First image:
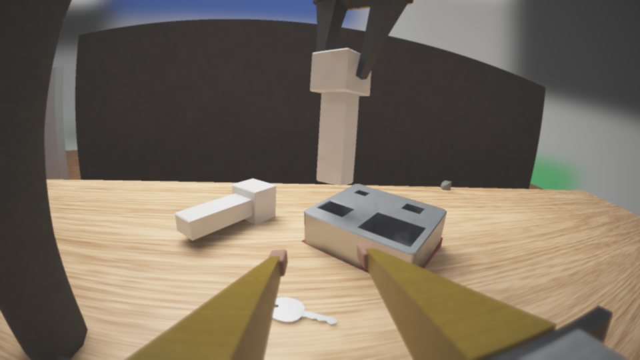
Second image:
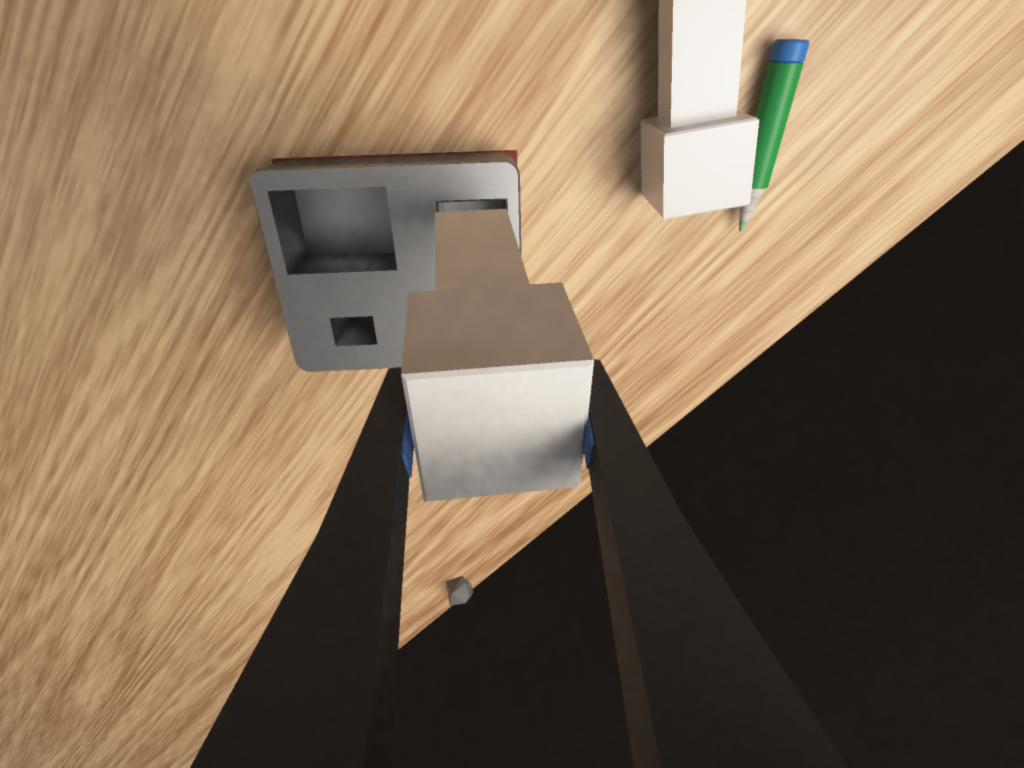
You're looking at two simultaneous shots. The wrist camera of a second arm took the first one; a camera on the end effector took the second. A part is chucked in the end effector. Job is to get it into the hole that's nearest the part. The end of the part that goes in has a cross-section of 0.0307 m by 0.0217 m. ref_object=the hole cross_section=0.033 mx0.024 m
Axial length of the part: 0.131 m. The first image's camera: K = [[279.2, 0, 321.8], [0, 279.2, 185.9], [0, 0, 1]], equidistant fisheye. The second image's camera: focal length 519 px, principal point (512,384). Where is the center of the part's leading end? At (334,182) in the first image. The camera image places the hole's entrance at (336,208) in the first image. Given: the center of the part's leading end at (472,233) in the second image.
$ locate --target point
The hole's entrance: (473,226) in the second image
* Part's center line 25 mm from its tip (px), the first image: (336,158)
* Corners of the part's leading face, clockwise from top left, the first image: (318,180), (329,178), (351,183), (340,185)
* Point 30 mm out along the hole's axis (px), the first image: (336,182)
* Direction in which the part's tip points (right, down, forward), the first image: [-0.06, 0.97, 0.22]
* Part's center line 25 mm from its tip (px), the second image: (475,257)
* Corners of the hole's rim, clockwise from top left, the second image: (437,203), (505,200), (507,249), (442,252)
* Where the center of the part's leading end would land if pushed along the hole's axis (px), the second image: (473,219)
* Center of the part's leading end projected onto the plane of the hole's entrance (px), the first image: (333,209)

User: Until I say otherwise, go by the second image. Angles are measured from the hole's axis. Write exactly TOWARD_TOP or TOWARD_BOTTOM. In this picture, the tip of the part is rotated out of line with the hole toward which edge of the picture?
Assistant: TOWARD_TOP

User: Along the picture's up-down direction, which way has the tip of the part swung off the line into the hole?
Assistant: Upward

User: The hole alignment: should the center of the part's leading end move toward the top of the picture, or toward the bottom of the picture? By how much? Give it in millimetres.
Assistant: 4 mm down

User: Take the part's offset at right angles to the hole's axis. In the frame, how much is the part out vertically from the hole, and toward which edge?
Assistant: 4 mm, toward the top edge

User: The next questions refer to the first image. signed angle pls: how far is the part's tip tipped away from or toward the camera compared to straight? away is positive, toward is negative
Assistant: -10°

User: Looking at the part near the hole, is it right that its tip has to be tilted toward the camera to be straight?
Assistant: No
